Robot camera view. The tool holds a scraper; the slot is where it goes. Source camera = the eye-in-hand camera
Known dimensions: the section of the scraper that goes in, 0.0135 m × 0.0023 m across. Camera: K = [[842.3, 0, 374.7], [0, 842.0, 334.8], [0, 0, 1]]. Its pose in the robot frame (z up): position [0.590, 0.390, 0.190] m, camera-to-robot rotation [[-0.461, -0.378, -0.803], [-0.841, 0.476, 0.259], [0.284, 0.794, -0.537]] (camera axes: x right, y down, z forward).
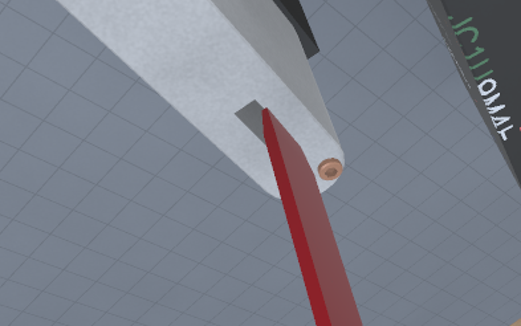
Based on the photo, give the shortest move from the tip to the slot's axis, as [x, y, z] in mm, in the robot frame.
[-1.8, 3.3, 0.0]
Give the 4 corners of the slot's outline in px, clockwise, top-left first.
(233, 113), (255, 99), (301, 148), (281, 161)
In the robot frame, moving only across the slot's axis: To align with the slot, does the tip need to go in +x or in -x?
-x
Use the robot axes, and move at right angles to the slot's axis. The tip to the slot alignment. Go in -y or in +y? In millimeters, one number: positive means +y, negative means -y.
3.3
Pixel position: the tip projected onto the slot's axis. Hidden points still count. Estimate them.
(272, 143)
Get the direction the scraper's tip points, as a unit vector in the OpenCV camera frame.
[-0.25, -0.76, 0.60]
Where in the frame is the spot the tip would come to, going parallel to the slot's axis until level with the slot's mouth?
(277, 116)
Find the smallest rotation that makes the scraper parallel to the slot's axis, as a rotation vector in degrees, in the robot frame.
[0, -5, 0]
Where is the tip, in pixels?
(281, 128)
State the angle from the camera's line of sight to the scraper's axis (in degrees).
38.2
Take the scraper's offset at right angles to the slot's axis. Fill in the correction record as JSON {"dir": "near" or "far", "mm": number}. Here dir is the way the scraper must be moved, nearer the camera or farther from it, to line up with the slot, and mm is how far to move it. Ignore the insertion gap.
{"dir": "far", "mm": 2.8}
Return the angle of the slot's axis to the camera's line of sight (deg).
42.4
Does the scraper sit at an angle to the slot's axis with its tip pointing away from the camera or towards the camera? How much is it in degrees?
4.4° away
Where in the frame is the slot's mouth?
(268, 131)
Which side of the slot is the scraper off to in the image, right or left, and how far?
Right, 2.4 mm
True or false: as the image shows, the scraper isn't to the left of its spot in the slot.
True
